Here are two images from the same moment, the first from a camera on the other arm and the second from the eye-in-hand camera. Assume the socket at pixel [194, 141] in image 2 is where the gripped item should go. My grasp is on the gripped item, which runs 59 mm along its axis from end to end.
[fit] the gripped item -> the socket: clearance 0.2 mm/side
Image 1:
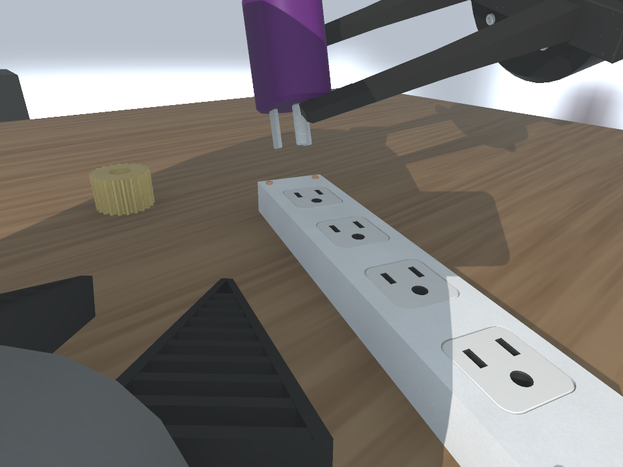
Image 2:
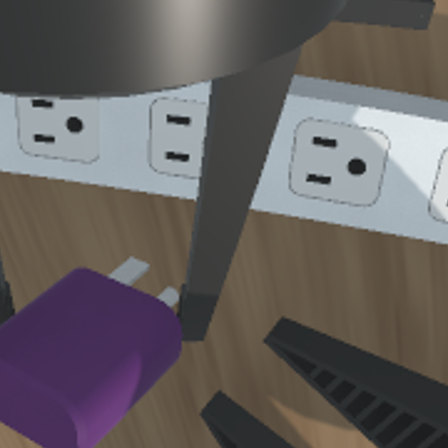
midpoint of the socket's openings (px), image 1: (351, 231)
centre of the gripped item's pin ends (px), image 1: (297, 145)
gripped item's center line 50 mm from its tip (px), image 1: (281, 10)
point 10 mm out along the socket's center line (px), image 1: (353, 211)
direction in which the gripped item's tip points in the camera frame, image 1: [0.12, 0.98, 0.17]
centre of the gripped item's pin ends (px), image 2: (155, 286)
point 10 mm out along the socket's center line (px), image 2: (187, 154)
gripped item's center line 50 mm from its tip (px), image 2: (42, 387)
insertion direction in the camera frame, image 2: [0.30, -0.56, 0.77]
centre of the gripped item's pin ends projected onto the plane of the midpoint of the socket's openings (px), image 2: (185, 214)
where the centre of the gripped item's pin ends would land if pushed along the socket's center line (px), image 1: (296, 240)
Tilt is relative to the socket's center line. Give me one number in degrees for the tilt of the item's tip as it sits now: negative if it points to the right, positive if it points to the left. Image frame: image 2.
-17.7°
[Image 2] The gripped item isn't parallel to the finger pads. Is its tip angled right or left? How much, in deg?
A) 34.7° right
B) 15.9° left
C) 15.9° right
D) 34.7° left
A
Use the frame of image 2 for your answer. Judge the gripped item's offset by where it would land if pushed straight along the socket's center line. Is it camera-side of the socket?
No.
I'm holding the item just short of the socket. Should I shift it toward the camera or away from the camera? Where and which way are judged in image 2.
I should shift it toward the camera.
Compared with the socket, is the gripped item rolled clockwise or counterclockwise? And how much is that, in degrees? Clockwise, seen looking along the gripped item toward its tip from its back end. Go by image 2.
0.0°
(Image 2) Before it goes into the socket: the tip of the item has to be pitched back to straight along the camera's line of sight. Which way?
Away from the lens
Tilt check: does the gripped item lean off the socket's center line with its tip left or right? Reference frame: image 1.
right
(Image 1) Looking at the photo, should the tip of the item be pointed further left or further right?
It should be pointed further left.
